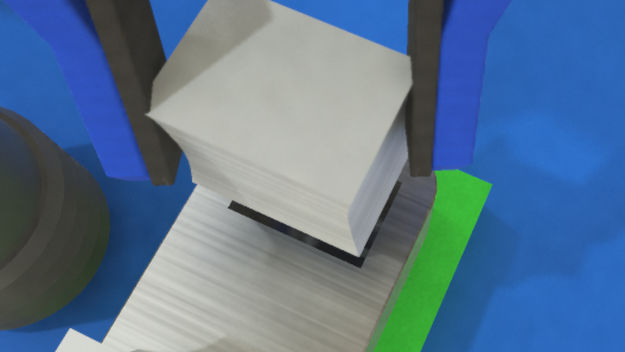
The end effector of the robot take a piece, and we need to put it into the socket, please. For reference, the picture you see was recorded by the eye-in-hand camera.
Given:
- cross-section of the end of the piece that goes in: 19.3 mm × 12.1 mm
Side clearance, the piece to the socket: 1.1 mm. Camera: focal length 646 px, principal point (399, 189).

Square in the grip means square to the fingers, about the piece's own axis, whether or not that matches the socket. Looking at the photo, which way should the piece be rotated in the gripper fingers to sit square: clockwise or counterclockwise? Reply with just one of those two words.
counterclockwise
